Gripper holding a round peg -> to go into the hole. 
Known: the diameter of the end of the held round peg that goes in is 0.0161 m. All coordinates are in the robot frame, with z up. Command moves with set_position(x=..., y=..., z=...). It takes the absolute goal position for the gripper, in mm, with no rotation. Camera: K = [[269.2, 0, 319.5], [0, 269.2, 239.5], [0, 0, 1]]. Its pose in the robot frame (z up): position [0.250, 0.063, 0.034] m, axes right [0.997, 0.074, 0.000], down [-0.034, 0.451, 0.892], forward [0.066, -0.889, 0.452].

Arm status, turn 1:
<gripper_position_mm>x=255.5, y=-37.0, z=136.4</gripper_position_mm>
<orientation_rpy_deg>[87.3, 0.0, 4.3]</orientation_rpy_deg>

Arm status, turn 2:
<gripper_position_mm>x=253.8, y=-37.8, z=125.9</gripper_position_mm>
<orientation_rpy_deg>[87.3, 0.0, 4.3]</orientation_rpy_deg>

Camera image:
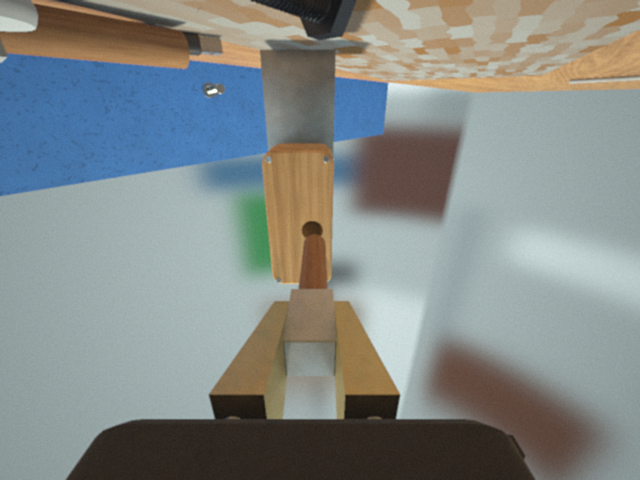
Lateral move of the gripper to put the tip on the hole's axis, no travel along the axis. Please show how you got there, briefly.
Now at x=253.8, y=-37.8, z=125.9
Move by x=-2.4, y=-0.2, z=-0.7
x: 253.8 - 2.4 = 251.4
y: -37.8 - 0.2 = -38.0
z: 125.9 - 0.7 = 125.2
Answer: set_position(x=251.4, y=-38.0, z=125.2)
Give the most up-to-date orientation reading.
[87.3, 0.0, 4.3]
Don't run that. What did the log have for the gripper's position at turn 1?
x=255.5, y=-37.0, z=136.4
